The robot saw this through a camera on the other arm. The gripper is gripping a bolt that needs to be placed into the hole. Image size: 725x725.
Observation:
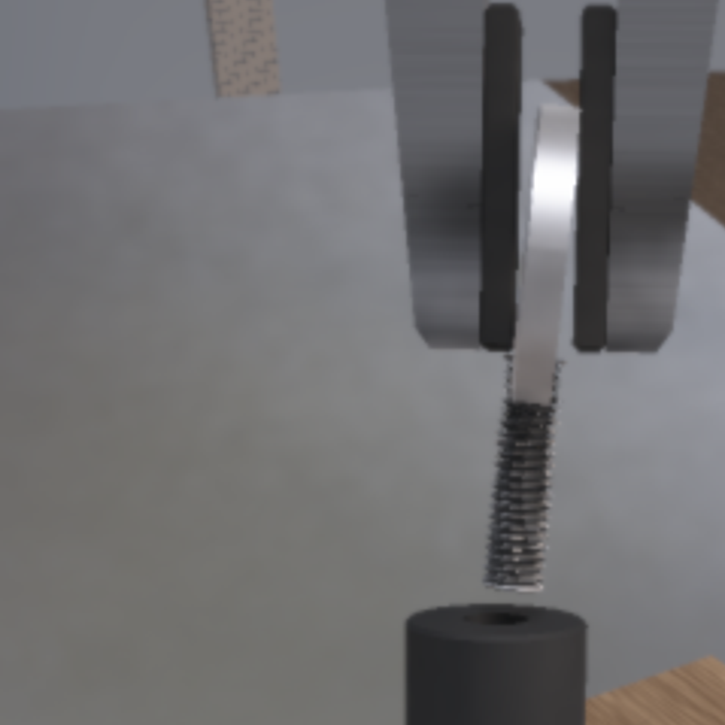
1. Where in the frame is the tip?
[512, 587]
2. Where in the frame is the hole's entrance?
[496, 618]
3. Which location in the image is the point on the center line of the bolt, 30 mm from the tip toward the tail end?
[551, 184]
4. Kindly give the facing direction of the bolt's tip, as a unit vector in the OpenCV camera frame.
[-0.10, 0.97, 0.24]
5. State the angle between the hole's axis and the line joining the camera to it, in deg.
80°
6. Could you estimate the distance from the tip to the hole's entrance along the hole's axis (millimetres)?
3 mm
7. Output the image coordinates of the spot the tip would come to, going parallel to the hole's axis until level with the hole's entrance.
[511, 622]
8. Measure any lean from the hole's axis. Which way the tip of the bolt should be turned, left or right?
It should be turned to the right.
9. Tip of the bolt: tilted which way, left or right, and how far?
5° to the left
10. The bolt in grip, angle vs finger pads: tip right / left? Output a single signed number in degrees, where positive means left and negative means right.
4
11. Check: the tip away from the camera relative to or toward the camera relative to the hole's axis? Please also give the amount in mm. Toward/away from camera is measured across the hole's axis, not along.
toward, 1 mm
